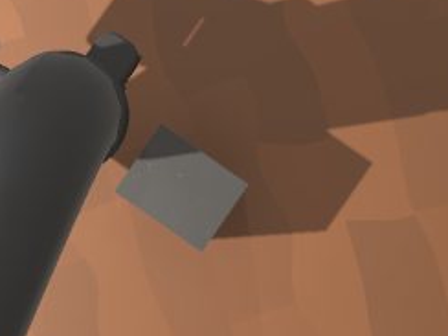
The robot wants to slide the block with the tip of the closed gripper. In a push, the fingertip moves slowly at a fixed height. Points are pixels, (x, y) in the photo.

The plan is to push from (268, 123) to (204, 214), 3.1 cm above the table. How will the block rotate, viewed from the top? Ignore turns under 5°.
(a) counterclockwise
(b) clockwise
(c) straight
b

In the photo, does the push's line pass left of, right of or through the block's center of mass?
Right of it

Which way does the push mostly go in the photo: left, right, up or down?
down
